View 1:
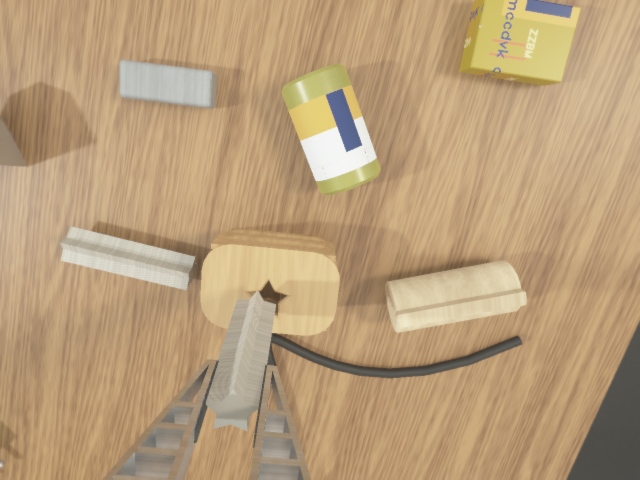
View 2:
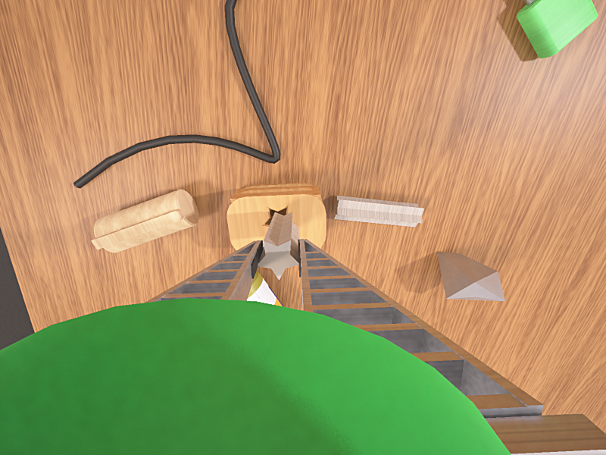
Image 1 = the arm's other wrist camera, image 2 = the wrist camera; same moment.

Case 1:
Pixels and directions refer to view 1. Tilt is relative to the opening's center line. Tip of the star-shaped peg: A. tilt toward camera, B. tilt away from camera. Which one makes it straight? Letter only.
B

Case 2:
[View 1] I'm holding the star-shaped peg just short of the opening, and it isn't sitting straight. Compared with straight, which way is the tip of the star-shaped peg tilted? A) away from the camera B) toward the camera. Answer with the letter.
B

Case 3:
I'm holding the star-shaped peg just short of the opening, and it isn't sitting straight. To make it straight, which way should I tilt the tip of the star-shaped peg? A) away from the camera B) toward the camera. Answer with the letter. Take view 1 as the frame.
A

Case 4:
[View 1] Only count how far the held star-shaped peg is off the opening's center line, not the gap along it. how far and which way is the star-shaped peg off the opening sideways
4.7 mm left

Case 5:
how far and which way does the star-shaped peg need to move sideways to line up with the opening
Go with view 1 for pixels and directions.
4.7 mm right
